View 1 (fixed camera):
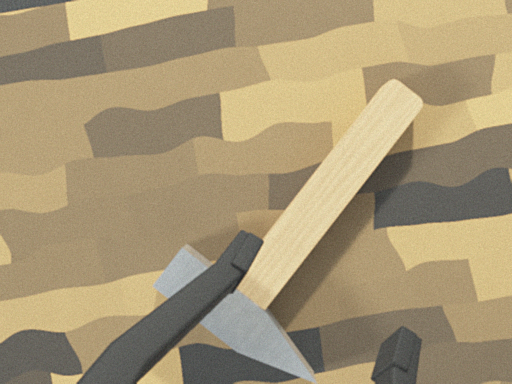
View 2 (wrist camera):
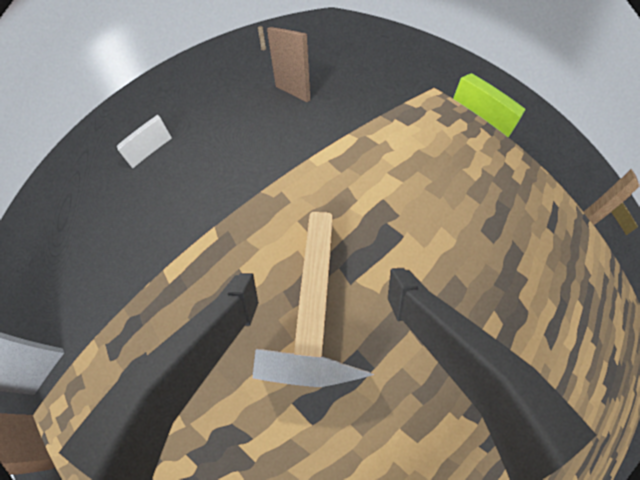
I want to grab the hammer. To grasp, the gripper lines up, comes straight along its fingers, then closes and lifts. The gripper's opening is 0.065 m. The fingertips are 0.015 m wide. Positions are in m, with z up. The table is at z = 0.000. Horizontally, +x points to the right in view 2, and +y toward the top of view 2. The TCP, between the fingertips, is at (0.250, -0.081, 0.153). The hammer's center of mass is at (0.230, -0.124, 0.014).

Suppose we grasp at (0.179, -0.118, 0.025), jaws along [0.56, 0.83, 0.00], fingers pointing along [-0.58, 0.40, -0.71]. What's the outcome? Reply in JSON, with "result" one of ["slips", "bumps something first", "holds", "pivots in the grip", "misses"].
{"result": "slips"}
